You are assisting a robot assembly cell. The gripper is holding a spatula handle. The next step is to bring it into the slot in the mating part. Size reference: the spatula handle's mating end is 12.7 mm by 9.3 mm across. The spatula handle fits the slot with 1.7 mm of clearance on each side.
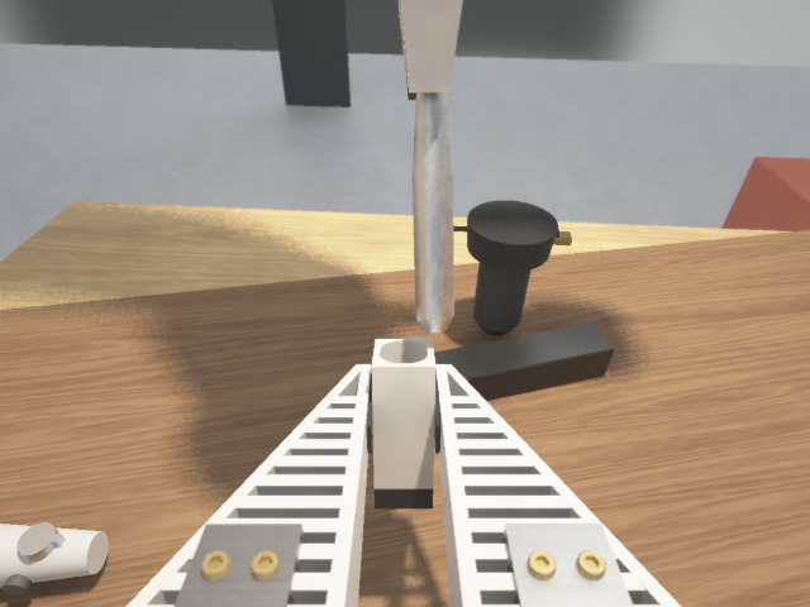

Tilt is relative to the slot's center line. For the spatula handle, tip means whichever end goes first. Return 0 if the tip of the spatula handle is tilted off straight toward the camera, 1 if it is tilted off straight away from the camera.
0
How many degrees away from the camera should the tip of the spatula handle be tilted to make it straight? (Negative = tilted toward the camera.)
9°
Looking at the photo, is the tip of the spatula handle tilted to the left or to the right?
To the right.
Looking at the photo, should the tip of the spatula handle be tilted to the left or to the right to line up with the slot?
To the left.
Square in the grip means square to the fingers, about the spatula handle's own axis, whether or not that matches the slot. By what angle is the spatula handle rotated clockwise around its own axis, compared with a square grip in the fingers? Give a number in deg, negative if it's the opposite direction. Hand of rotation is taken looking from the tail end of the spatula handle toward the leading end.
+24
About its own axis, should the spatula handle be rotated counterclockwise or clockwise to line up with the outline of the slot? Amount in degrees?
counterclockwise, 24 degrees
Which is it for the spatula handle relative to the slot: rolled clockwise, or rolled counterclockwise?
clockwise
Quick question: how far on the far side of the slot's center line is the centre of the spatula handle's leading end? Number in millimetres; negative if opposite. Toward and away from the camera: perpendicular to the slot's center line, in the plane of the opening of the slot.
+5.1
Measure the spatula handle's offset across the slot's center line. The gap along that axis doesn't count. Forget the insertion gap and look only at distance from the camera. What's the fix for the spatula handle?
Move it toward the camera.
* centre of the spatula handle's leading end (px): x=435, y=330
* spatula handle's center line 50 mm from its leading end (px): x=432, y=139
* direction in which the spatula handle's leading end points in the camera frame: [0.03, 0.99, 0.15]
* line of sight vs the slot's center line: 68 degrees
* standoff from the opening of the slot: 4.3 mm
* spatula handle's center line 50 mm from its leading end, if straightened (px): x=439, y=136
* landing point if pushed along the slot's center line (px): x=434, y=344
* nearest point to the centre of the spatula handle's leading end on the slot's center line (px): x=403, y=336
